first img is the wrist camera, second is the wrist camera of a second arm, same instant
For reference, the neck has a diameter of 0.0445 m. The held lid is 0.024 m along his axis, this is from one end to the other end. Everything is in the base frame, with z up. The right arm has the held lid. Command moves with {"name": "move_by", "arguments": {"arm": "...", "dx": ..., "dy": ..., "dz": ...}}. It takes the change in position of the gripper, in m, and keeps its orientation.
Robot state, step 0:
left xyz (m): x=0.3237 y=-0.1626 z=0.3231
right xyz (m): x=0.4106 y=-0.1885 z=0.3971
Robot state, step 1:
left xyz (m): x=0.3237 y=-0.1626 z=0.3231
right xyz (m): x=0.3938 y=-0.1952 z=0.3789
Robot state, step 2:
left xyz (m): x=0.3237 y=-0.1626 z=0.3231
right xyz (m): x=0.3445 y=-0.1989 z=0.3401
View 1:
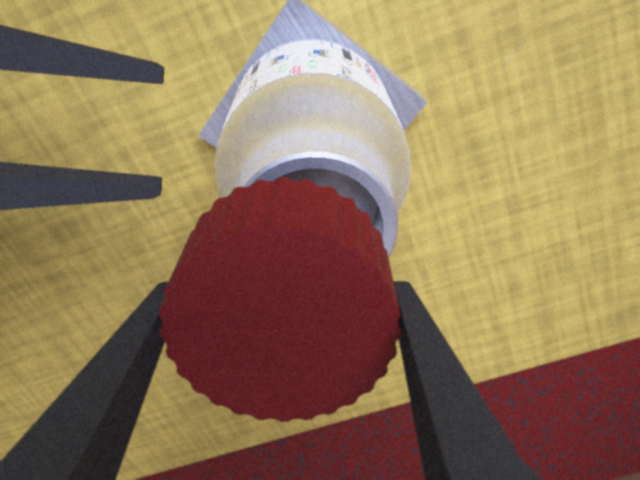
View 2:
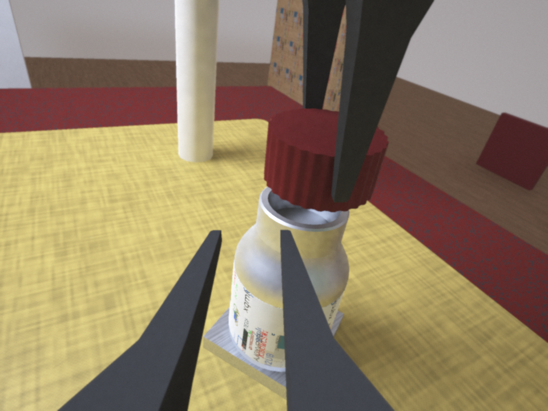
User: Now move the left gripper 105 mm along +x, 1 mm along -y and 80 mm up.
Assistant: {"name": "move_by", "arguments": {"arm": "left", "dx": 0.1050, "dy": -0.0010, "dz": 0.0800}}
